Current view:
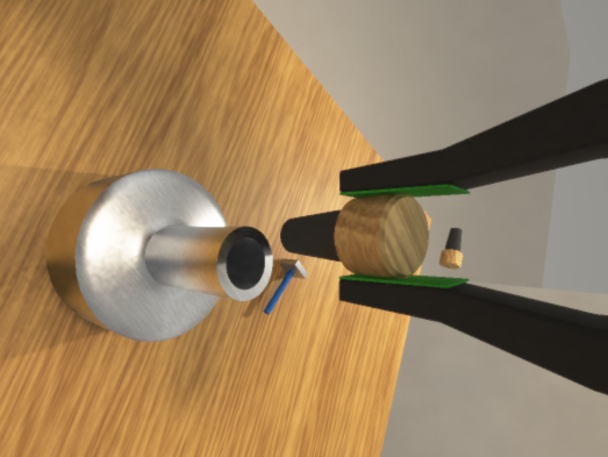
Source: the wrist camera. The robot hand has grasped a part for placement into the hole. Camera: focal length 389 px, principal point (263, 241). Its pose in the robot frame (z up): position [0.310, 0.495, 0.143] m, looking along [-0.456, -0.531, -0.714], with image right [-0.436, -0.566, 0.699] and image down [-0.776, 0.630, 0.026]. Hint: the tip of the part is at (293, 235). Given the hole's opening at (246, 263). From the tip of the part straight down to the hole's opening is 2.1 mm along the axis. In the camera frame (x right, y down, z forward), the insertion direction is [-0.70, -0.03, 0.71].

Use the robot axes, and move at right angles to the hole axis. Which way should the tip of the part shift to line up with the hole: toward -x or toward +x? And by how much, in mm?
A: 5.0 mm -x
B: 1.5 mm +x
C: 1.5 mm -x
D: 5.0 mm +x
D
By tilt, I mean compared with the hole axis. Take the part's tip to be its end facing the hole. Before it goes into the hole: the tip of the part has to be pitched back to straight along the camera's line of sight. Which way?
Toward the lens
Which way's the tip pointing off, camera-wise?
Away from the camera.
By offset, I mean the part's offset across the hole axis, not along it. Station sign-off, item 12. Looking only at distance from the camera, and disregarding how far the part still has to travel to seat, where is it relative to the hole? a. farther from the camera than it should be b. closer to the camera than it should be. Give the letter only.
a
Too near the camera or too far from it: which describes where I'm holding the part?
Too far from it.
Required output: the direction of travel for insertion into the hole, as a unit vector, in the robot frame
[0.00, 0.00, -1.00]
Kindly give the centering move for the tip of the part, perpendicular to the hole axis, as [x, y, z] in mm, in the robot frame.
[5.0, 19.7, 0.0]
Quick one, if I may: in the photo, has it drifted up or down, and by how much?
Up, 9.5 mm
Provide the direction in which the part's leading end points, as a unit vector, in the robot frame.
[-0.09, -0.09, -0.99]
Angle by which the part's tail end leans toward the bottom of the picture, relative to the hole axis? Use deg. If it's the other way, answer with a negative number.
0
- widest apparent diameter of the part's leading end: 35 px
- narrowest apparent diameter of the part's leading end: 26 px
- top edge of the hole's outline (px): (248, 237)
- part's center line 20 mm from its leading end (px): (340, 235)
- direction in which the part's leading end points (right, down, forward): [-0.61, -0.01, 0.80]
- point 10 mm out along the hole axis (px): (270, 266)
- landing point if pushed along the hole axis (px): (288, 235)
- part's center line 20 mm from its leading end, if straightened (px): (346, 236)
